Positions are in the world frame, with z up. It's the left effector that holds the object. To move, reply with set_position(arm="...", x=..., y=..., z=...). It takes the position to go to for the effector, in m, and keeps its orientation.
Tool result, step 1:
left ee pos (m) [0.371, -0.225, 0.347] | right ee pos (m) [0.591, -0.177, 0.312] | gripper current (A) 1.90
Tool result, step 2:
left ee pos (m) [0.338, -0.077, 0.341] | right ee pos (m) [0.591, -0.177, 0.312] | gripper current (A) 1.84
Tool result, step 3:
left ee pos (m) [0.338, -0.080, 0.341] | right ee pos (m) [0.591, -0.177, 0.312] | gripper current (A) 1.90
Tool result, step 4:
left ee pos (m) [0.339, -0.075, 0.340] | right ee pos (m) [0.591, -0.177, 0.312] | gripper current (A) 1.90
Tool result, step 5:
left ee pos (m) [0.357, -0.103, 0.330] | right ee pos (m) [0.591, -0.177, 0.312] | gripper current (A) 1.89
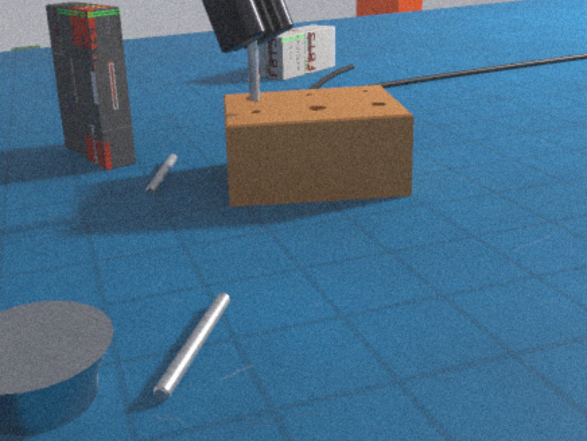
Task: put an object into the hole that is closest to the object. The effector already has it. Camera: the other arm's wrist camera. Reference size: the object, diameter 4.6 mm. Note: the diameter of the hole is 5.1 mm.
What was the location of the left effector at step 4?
[0.339, -0.075, 0.340]

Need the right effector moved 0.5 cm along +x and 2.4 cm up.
set_position(arm="right", x=0.596, y=-0.177, z=0.336)
